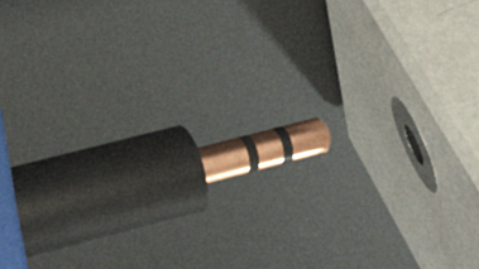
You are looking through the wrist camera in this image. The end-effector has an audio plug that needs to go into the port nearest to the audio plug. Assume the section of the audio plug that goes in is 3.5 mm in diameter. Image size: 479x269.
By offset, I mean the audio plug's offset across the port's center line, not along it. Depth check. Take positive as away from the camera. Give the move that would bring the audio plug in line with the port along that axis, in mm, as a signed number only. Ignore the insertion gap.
-2.4
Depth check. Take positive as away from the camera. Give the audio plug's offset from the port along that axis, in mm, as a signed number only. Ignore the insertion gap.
+2.4
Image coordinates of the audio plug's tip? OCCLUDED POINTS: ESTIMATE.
[324, 134]
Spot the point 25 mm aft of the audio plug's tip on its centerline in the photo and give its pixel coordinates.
[78, 197]
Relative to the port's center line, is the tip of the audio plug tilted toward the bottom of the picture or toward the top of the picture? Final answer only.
down
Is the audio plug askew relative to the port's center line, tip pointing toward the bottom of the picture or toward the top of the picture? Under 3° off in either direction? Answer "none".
down
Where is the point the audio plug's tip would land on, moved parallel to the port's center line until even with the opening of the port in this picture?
[392, 107]
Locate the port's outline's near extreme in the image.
[418, 143]
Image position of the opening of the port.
[414, 144]
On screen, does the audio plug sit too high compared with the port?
Yes
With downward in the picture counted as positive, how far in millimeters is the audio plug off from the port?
-4.0 mm
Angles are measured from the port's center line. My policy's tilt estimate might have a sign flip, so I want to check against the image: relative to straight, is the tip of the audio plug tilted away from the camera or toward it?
The tip is tilted away from the camera.
